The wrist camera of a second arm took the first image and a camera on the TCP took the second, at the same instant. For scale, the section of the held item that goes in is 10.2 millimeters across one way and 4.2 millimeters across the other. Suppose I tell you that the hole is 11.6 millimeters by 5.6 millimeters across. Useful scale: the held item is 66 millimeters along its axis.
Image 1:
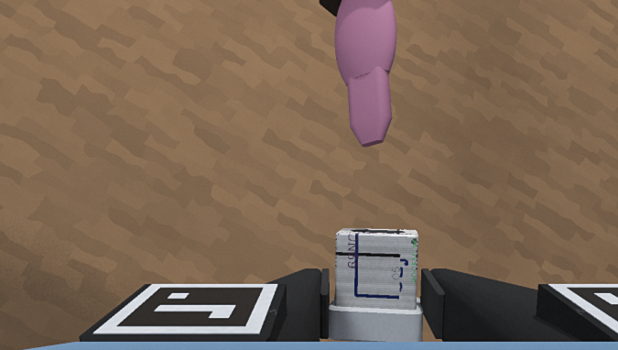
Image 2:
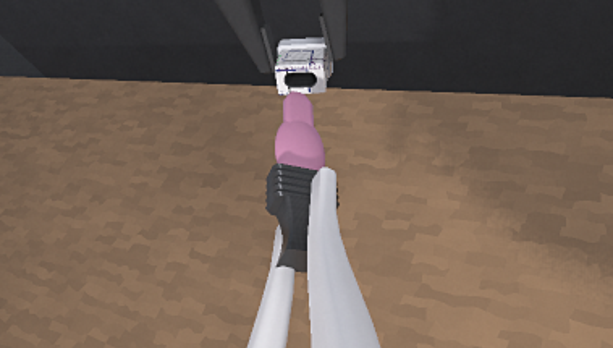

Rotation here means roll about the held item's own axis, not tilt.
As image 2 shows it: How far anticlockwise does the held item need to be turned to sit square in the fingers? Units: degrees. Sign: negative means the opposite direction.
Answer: -12

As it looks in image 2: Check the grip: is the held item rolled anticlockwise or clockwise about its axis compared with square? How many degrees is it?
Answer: 12 degrees anticlockwise
